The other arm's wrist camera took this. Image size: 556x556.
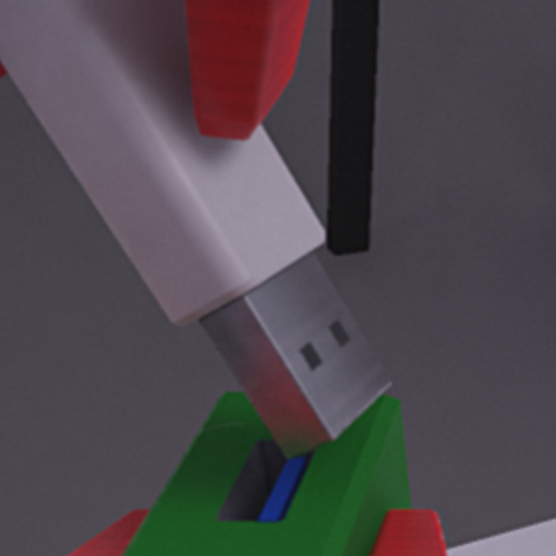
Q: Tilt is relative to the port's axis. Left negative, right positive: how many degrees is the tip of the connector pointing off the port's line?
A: 24.0°

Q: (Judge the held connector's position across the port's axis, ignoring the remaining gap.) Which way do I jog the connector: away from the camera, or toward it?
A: toward

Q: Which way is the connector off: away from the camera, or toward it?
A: away

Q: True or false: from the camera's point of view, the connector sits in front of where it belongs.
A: False

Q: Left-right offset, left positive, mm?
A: -6.1 mm

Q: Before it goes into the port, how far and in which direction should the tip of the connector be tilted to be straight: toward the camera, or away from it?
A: 18.9° away from the camera

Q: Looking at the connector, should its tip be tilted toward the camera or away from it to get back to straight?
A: away

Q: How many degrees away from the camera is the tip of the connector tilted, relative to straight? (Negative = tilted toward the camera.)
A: -18.9°
